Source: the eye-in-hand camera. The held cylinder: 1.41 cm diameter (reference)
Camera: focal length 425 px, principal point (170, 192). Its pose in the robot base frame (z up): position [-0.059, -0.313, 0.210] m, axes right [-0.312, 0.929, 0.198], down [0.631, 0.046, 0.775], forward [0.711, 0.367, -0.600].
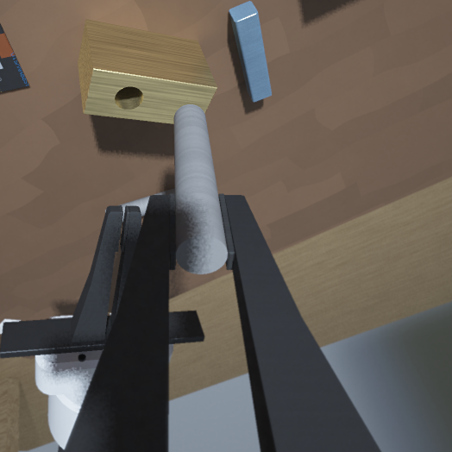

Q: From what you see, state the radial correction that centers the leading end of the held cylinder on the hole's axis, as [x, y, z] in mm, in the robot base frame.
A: [16.5, -19.1, 0.0]

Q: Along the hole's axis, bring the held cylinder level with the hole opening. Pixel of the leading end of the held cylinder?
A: (175, 76)

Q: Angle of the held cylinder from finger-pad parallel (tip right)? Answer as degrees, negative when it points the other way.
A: 0

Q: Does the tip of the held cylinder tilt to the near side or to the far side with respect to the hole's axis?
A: far side

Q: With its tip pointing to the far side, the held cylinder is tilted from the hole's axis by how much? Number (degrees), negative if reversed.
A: 20

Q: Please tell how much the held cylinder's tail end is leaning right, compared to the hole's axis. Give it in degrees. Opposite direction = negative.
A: -7

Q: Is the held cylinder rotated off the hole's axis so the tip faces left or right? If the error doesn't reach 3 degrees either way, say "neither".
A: right

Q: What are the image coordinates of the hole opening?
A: (129, 98)

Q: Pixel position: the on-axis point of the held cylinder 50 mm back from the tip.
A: (195, 180)

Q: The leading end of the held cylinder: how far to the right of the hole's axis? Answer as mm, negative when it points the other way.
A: 25

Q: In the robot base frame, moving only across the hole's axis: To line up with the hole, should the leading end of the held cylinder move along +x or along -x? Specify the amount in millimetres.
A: +x, 17 mm

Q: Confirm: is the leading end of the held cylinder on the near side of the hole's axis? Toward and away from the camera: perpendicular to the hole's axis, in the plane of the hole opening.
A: yes

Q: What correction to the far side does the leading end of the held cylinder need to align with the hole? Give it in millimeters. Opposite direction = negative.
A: 5

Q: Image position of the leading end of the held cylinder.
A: (189, 119)

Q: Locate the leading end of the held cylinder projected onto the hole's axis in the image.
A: (138, 142)
